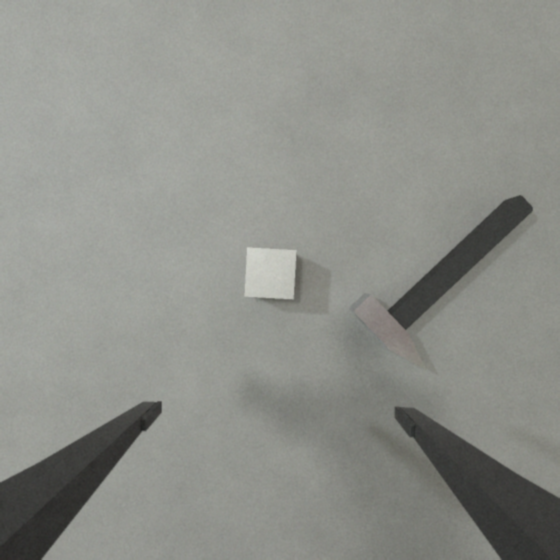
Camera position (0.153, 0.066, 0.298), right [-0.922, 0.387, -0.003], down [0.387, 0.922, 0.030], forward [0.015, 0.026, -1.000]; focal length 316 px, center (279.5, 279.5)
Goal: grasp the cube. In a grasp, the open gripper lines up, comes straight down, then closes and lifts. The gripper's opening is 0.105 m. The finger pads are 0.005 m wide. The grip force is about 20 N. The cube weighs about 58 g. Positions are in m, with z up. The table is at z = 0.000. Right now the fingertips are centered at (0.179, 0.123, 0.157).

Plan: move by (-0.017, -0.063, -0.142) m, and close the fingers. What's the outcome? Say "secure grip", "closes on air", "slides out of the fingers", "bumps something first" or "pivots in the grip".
secure grip

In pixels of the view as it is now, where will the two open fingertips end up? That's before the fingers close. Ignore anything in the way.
(211, 267) and (328, 269)
